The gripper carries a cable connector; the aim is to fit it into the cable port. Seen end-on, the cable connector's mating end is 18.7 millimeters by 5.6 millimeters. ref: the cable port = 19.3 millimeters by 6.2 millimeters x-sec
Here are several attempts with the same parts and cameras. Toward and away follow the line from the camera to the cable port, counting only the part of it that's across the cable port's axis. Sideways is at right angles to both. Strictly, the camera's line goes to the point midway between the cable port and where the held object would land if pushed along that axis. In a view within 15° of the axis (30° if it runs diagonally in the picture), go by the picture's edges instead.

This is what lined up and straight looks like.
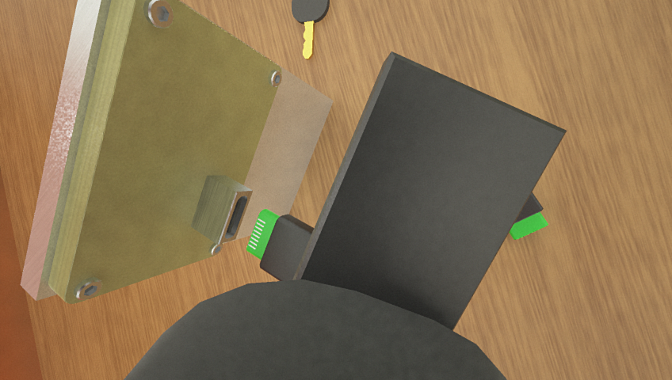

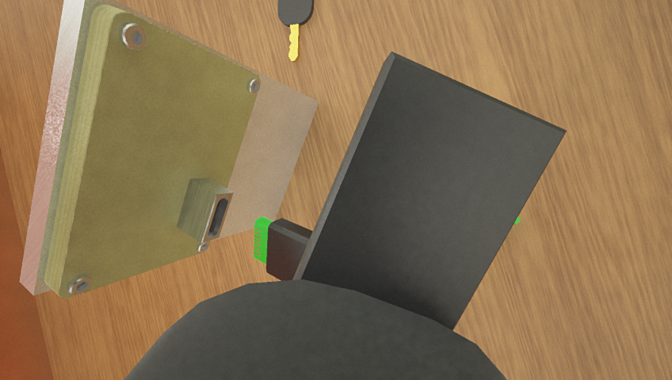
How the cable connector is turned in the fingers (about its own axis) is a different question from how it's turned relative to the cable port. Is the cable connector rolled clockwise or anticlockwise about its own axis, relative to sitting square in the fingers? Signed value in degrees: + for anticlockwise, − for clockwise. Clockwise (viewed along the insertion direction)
+14

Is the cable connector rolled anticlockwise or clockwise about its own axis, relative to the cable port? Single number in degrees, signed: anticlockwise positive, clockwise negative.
+12

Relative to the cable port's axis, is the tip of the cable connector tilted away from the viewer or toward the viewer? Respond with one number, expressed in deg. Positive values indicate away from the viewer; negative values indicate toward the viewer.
+12

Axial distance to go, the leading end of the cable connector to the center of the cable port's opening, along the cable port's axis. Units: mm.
22.2 mm

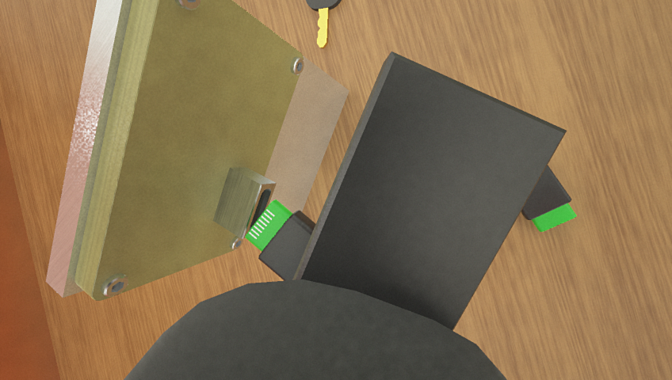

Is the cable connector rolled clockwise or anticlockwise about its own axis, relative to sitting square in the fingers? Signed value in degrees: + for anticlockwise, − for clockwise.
+1

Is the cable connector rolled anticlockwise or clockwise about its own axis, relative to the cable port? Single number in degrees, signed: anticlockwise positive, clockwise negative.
-2

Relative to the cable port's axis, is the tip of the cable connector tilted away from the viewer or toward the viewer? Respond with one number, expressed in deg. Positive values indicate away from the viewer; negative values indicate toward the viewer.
-18

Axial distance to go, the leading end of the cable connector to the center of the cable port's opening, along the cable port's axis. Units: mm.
4.9 mm

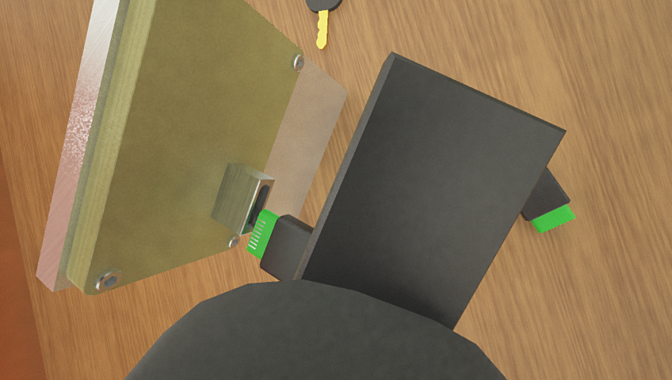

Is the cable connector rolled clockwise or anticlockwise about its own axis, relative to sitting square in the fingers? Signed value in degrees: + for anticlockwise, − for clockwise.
0

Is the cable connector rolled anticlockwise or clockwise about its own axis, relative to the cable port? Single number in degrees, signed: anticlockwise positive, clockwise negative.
0

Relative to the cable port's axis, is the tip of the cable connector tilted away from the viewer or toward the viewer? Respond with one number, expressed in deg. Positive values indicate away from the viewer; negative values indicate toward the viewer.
0

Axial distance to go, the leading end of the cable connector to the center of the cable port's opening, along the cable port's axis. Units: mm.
2.3 mm

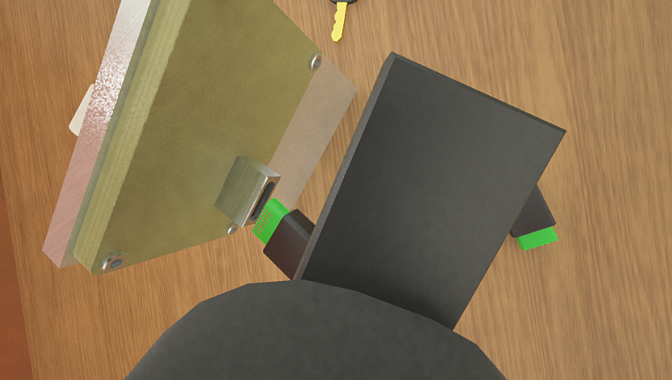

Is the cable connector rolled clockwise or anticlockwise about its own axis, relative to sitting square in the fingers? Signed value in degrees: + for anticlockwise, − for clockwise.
+17

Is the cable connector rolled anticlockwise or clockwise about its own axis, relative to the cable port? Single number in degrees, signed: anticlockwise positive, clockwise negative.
+16

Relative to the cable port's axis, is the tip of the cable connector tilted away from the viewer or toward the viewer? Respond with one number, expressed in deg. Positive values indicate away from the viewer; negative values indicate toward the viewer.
-5

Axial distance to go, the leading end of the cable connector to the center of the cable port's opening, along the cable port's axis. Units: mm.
5.0 mm
